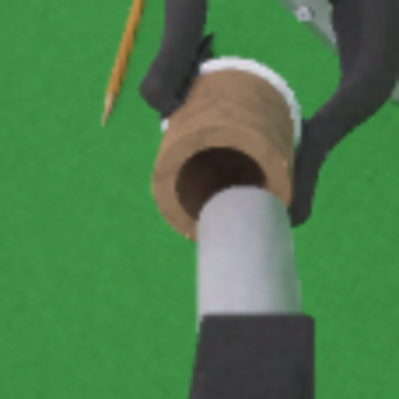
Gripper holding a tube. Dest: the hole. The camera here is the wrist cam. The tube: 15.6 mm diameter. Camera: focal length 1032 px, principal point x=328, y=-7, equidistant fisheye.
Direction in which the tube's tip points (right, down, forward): [-0.11, -0.33, 0.94]
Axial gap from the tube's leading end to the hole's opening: 8.4 mm
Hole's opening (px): x=222, y=188
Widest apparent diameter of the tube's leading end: 92 px
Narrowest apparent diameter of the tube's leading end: 77 px
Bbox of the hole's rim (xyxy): [175, 146, 268, 229]
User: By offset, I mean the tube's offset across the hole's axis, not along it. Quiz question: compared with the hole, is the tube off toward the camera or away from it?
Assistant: Away from it
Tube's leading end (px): x=244, y=226
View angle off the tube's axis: 32.0 degrees
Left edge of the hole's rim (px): x=175, y=182
